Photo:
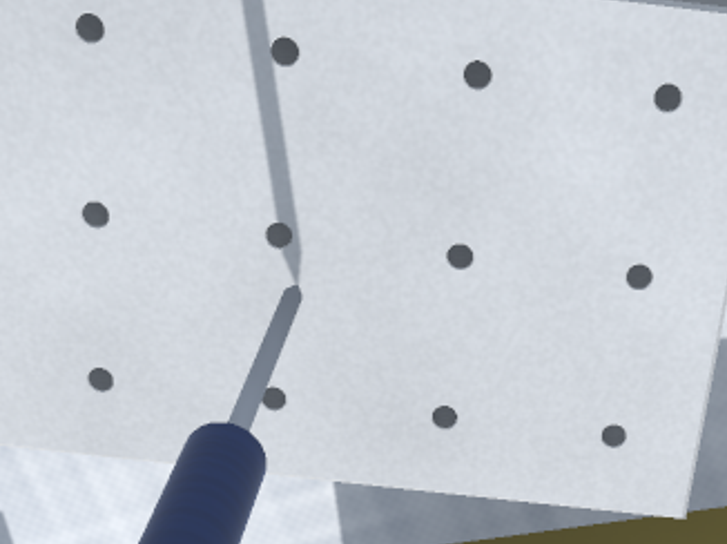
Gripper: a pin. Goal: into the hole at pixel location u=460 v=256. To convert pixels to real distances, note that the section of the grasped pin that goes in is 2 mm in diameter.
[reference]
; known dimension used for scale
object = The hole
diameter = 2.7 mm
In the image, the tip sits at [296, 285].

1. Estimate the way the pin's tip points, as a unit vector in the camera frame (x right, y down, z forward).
[0.03, -0.53, 0.85]
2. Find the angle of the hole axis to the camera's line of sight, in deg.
22°
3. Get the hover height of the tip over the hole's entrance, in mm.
0 mm
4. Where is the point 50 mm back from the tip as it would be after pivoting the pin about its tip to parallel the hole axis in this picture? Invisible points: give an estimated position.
[216, 531]
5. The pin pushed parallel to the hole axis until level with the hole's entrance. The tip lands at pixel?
[297, 285]
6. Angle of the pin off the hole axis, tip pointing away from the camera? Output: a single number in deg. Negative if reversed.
2
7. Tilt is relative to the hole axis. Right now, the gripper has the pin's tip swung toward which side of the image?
Right
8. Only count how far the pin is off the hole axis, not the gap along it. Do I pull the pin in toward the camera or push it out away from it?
Pull it in toward the camera, 8 mm.
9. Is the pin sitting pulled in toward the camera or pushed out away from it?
Pushed out away from the camera, 8 mm.
